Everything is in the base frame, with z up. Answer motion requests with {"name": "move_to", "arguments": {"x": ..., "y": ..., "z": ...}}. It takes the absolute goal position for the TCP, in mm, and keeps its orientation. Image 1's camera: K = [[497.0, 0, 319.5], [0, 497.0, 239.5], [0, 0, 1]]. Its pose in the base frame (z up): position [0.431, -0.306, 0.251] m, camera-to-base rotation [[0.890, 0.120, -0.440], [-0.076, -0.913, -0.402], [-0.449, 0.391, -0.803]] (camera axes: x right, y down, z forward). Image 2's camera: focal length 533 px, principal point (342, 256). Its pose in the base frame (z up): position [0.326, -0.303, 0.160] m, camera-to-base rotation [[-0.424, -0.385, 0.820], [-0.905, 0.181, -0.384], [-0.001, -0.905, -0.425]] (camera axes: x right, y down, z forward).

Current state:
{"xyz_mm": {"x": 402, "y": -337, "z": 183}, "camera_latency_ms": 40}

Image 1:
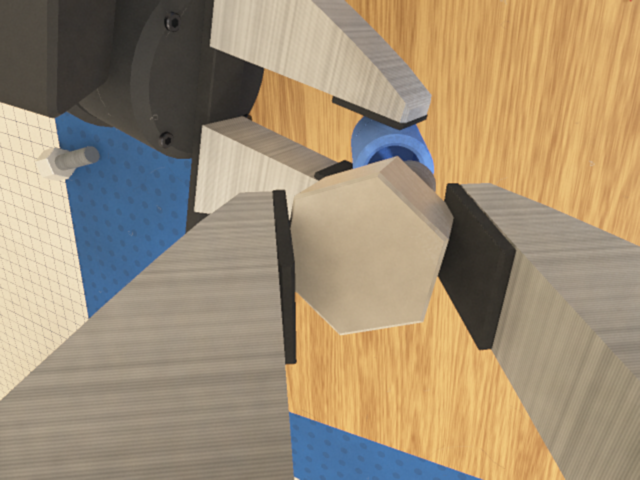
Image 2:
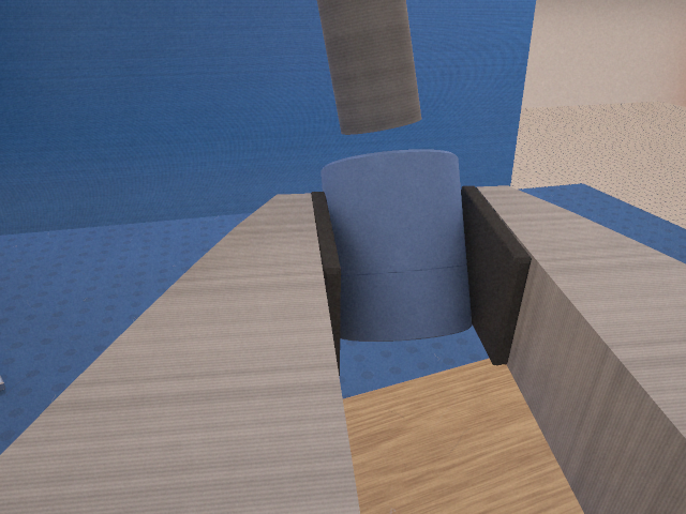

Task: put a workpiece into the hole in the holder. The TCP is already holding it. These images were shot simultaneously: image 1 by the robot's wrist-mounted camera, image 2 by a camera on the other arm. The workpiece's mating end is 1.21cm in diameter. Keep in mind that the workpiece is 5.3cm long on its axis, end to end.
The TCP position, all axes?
{"x": 402, "y": -337, "z": 183}
